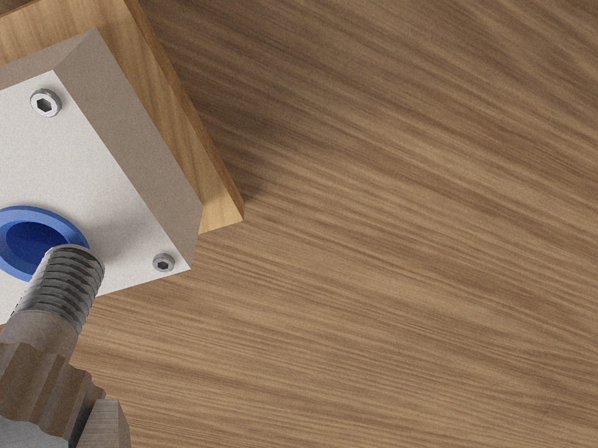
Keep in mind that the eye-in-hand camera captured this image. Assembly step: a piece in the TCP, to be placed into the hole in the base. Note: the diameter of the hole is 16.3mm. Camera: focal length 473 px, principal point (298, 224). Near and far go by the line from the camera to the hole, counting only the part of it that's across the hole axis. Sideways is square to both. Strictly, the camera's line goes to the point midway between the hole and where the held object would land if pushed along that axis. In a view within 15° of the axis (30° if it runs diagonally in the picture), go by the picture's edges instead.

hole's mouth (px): (35, 250)
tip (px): (75, 264)
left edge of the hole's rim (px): (3, 237)
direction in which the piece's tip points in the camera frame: [-0.04, -0.61, 0.79]
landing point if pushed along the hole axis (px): (78, 258)
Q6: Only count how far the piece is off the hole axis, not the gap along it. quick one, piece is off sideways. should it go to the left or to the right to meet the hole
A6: to the left
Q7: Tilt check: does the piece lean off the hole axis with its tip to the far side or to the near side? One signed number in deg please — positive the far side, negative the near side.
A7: 1
